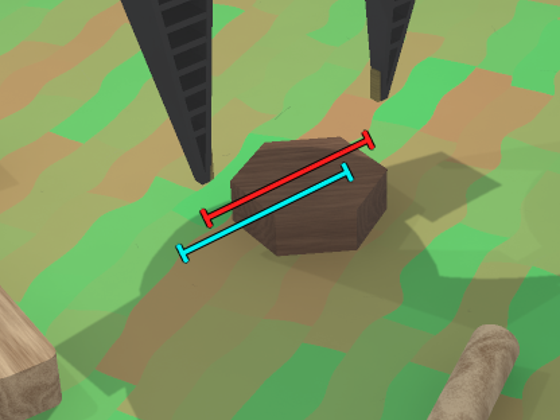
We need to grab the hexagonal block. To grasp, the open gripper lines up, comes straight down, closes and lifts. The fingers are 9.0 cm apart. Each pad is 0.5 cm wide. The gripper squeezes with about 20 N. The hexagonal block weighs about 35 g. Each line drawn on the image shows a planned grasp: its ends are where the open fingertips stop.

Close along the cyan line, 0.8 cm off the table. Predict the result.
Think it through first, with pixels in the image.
Open fingertips: (182, 253) and (347, 172)
Way in: a finger hits the hexagonal block at (344, 146).
Answer: A finger hits the hexagonal block on the way in.
